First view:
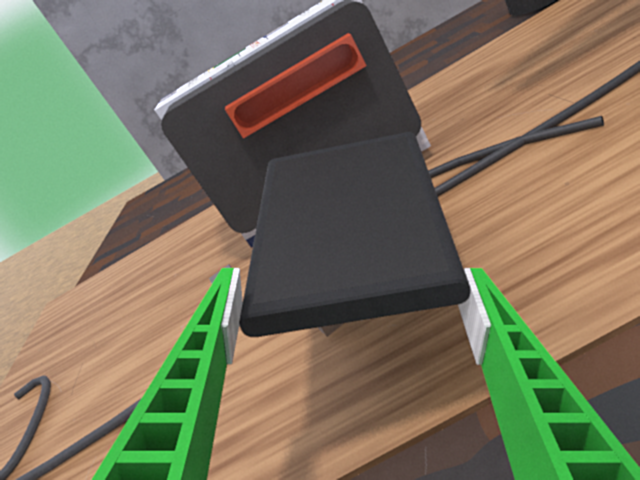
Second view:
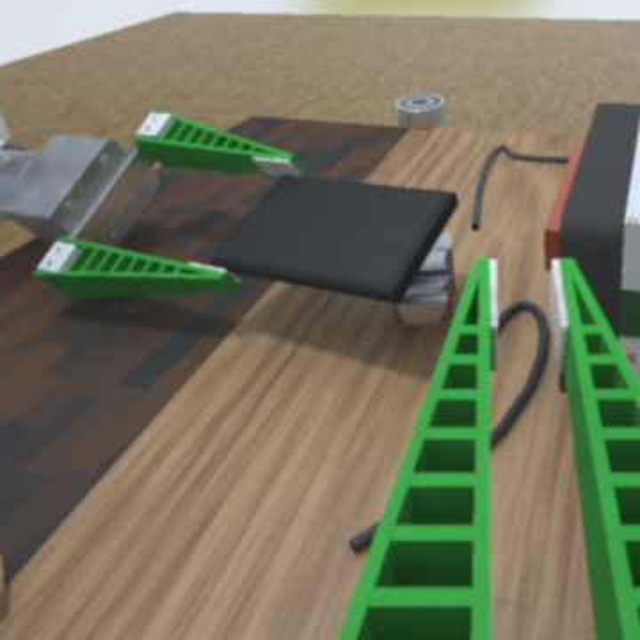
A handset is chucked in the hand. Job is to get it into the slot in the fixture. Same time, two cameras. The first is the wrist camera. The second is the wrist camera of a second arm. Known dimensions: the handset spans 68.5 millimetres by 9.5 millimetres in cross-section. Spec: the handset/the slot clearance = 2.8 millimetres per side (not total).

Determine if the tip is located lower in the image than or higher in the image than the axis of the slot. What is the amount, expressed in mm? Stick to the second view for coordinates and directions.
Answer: 22.9 mm lower
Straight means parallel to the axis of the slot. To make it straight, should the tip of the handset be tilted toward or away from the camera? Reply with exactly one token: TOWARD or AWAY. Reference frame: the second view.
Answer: AWAY
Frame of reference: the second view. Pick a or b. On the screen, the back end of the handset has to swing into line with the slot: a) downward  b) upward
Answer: a
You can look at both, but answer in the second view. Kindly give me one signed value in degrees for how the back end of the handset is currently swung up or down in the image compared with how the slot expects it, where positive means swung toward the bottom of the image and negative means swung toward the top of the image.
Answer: -2°
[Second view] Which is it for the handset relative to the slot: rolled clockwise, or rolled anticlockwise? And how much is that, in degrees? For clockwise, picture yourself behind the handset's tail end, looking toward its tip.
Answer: 16 degrees clockwise
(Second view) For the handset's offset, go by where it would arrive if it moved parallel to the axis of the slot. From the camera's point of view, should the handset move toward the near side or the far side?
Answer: Toward the near side.
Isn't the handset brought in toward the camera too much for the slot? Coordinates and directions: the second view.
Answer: No
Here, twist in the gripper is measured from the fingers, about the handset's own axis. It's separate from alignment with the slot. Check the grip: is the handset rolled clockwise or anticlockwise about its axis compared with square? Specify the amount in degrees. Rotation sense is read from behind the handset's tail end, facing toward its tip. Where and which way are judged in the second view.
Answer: 12 degrees anticlockwise
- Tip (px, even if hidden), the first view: (341, 154)
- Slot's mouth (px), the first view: (295, 87)
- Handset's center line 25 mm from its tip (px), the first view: (343, 179)
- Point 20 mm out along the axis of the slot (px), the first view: (299, 94)
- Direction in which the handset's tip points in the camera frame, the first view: [0.00, -0.54, 0.84]
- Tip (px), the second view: (428, 245)
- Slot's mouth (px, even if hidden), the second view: (560, 204)
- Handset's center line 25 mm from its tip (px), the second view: (383, 238)
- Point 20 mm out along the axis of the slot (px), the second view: (514, 201)
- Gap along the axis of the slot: 61.2 mm
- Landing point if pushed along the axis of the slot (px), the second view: (559, 256)
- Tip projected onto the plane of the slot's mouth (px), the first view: (323, 122)
